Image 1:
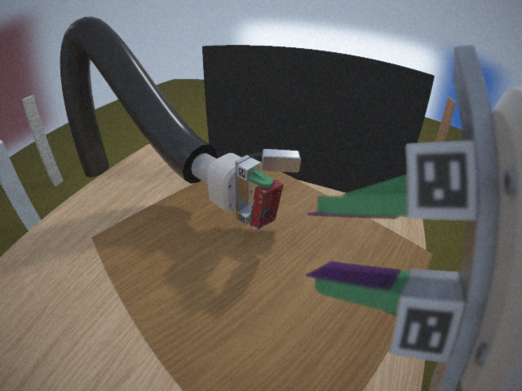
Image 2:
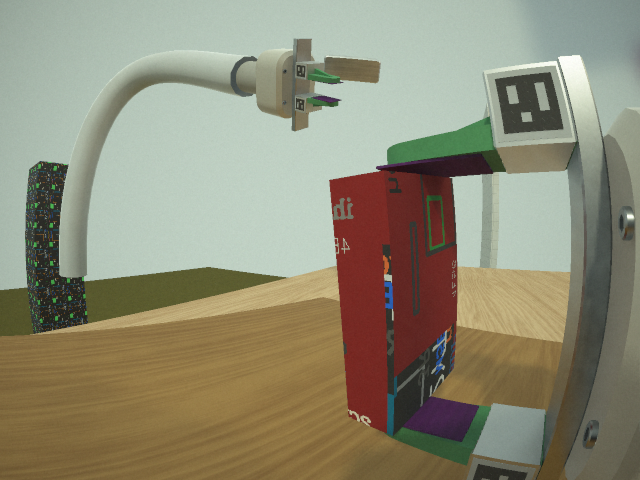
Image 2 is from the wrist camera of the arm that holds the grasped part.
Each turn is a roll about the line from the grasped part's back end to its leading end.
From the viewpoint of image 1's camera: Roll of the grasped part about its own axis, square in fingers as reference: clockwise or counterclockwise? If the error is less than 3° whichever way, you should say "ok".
clockwise
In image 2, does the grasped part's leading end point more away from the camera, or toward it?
away
